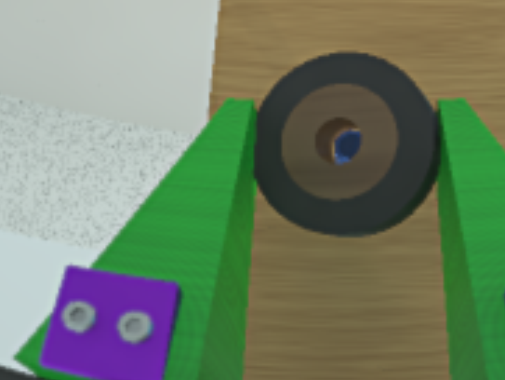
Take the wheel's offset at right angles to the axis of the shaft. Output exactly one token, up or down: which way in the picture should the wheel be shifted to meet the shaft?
up
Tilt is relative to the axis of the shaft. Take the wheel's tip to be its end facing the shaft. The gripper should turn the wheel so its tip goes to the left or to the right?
So the tip goes to the left.
